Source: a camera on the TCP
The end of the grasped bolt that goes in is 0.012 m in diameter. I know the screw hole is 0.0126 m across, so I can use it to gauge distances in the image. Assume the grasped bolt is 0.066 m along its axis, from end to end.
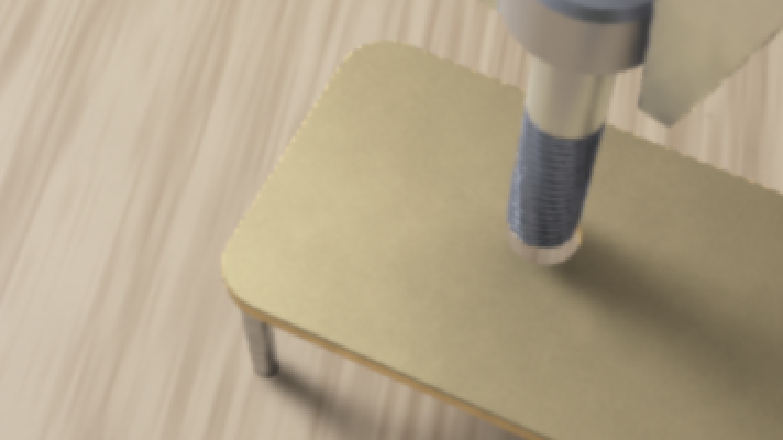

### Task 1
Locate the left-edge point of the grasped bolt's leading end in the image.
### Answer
(507, 211)

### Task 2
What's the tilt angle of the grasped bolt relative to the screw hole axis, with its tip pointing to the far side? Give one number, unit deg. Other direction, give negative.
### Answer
0

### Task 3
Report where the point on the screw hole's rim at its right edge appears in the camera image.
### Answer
(580, 239)

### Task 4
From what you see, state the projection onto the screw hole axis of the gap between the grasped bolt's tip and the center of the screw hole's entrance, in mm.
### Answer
5.3

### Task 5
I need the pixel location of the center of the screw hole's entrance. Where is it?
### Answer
(543, 231)

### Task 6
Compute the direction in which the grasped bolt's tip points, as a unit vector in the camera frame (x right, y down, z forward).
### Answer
[-0.06, 0.51, 0.86]

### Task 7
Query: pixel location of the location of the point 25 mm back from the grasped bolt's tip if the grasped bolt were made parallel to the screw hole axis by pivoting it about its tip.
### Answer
(560, 134)

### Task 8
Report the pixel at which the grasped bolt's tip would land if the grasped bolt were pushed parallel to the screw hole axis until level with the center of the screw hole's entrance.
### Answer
(539, 235)

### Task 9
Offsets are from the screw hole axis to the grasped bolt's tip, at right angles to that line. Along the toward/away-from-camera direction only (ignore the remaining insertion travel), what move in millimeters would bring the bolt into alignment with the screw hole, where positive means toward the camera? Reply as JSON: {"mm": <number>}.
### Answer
{"mm": -0.9}

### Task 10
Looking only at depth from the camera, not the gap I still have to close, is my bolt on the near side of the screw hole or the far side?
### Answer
It's on the near side.

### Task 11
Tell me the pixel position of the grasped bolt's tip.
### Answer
(542, 219)

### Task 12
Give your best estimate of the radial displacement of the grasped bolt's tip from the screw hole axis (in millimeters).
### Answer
1.1
